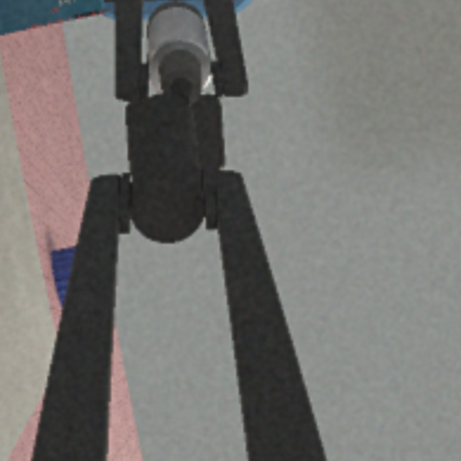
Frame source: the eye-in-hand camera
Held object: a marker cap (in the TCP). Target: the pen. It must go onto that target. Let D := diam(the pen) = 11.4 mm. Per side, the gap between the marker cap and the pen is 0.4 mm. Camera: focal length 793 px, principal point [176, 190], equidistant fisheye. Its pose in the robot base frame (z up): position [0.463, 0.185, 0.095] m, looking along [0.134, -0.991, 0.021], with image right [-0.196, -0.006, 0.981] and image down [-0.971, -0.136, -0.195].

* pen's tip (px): [182, 102]
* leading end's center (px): [164, 119]
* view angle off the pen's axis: 23.0 degrees
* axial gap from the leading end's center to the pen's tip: 0 mm
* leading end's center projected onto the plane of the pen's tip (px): [164, 119]
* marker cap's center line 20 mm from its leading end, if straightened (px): [165, 157]
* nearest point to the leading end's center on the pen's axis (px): [183, 102]
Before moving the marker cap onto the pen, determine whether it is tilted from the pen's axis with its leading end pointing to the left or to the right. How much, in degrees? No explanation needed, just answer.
0.1 degrees right
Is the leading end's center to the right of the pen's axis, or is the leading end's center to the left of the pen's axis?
left
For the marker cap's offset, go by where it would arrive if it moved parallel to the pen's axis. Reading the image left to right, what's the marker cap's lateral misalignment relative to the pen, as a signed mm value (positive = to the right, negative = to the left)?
-5 mm
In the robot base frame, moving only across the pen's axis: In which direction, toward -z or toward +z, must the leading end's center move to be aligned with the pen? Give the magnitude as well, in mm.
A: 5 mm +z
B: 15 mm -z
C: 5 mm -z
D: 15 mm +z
A
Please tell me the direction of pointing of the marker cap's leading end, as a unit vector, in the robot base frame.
[0.58, -0.81, 0.08]
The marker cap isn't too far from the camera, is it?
Yes, it is.
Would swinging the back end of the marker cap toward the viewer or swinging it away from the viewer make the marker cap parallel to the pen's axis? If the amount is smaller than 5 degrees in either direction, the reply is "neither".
neither
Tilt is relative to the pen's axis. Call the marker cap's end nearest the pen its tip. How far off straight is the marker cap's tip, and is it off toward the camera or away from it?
1.5°, away from the camera
